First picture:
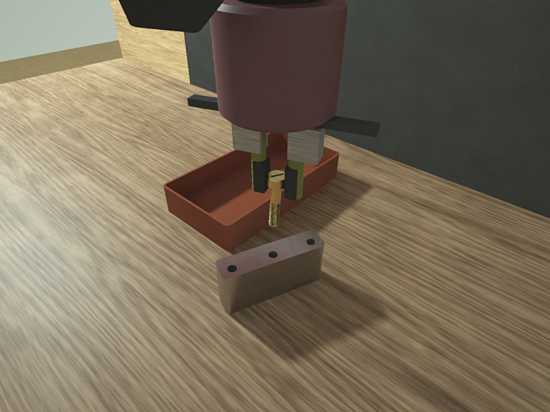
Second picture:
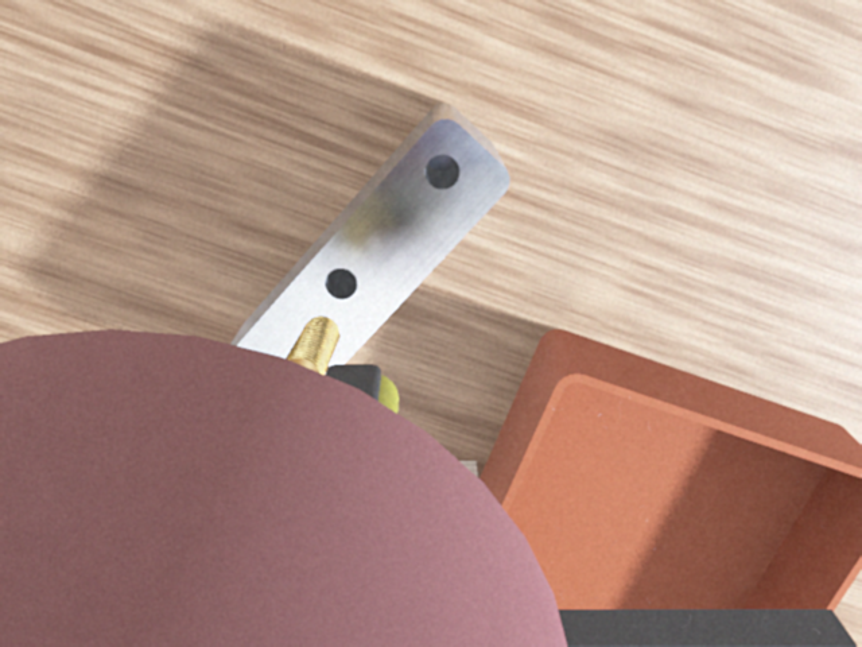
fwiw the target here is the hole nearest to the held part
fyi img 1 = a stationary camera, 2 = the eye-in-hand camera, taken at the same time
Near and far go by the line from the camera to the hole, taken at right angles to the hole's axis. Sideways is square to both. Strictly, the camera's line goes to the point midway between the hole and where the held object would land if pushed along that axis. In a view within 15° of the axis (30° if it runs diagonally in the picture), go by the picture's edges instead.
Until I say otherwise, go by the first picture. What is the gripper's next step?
Tilt the held part's tail end 3 degrees left, pivoting on its tip. Then push it straight in.
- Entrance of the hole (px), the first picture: [273, 254]
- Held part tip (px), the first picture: [273, 223]
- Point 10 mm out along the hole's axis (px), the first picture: [273, 246]
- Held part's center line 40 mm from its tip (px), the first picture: [276, 182]
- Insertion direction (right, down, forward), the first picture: [-0.02, 0.80, 0.60]
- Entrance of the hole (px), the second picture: [341, 284]
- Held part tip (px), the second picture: [322, 332]
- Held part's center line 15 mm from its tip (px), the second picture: [308, 360]
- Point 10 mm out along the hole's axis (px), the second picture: [336, 296]
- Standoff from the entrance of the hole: 34.7 mm
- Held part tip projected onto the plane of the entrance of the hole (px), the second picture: [341, 283]
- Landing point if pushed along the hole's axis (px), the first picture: [273, 254]
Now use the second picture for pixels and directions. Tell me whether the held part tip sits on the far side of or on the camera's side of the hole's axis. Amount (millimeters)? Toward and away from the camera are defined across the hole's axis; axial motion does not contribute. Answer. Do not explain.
Camera's side, 0.1 mm
